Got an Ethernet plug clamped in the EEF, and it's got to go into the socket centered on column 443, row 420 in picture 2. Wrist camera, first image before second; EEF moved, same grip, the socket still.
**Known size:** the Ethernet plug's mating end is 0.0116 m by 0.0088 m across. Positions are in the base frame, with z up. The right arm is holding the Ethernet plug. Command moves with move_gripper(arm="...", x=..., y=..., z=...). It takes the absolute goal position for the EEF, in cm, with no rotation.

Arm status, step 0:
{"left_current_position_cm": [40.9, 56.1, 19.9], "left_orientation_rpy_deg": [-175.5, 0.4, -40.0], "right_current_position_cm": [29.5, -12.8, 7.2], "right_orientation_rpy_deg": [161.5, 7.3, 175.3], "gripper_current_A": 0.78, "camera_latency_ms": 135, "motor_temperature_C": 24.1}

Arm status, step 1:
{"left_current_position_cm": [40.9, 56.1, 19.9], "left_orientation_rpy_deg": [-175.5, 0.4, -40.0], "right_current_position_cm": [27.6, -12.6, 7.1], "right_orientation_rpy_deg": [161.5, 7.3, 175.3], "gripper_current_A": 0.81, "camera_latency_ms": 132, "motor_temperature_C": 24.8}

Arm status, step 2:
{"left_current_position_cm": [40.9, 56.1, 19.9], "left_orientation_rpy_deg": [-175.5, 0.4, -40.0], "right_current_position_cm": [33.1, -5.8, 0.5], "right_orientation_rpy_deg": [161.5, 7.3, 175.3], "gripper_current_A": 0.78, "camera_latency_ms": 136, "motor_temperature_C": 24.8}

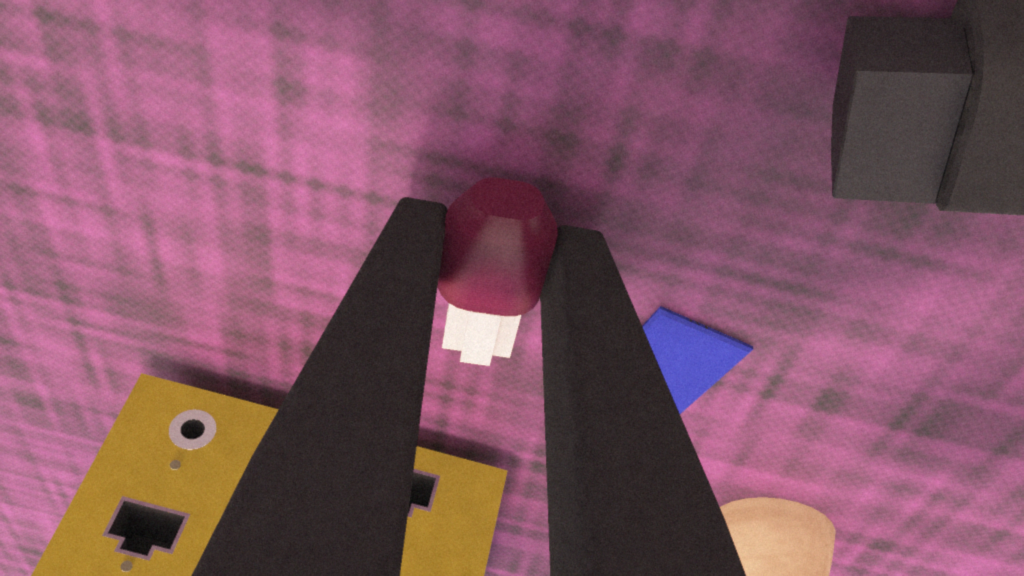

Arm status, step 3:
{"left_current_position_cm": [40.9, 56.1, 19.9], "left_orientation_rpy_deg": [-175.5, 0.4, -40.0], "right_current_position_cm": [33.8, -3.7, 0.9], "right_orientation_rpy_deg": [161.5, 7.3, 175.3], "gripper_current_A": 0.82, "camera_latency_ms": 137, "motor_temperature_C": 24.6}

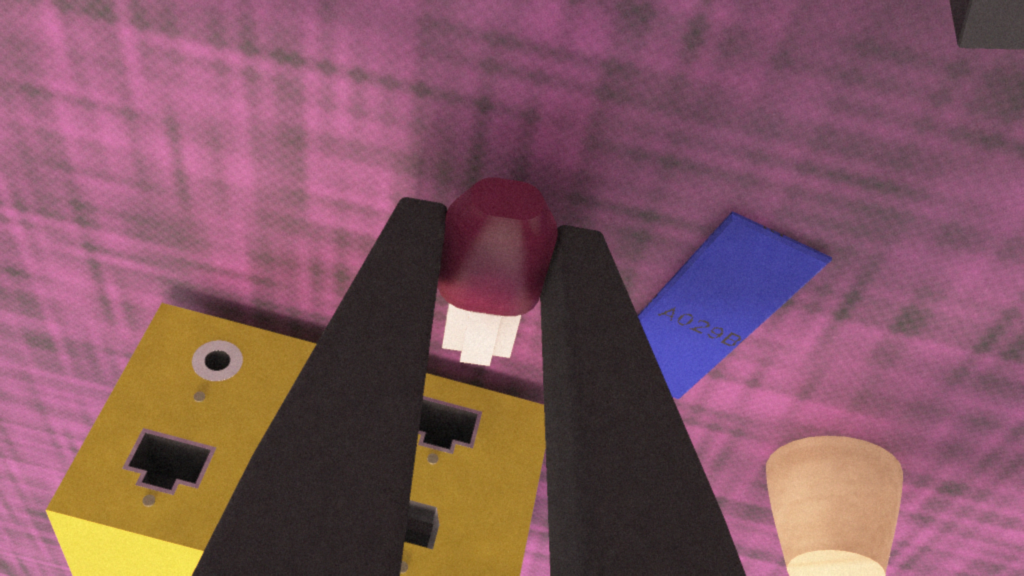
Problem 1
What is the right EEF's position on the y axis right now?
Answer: -3.7

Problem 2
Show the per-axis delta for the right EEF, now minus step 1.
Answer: [6.2, 8.9, -6.2]
